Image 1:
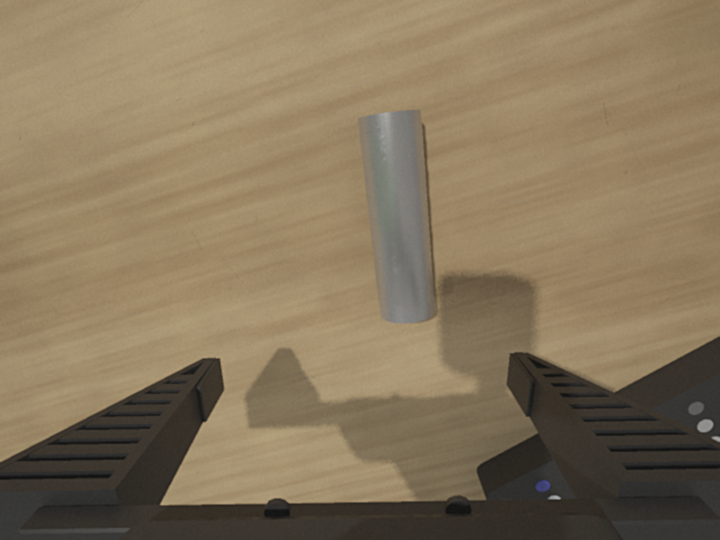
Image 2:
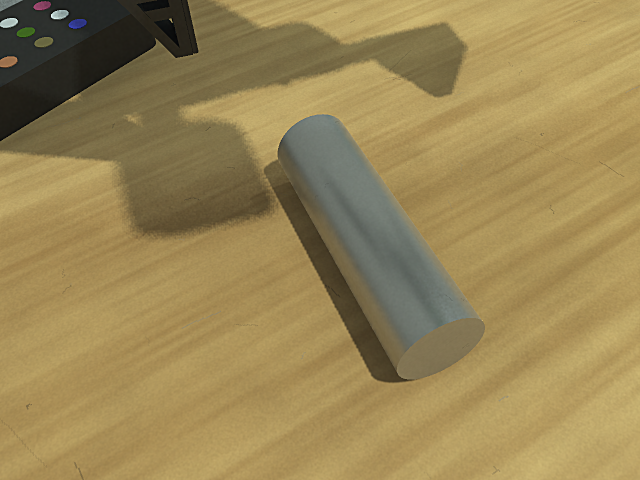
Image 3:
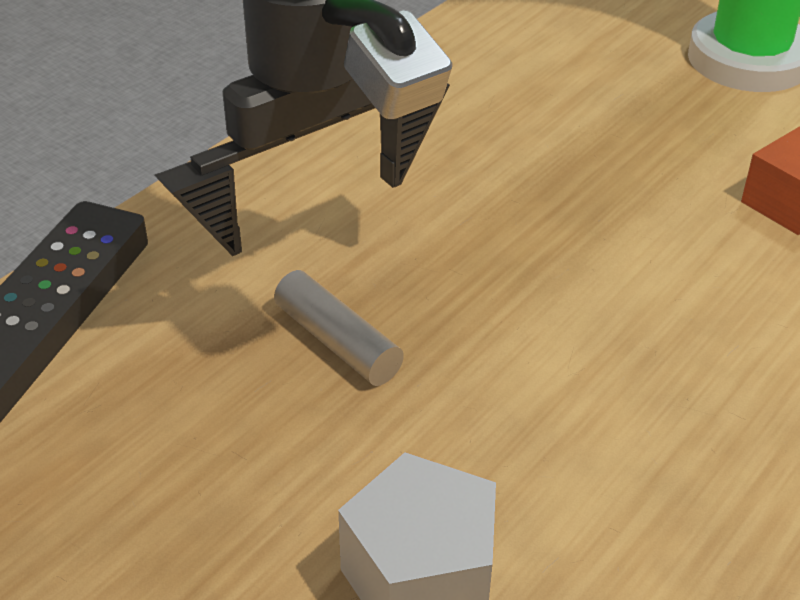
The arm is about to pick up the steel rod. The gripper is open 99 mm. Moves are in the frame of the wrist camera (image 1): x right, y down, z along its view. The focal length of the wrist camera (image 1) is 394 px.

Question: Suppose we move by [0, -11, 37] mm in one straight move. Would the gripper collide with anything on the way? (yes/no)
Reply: no
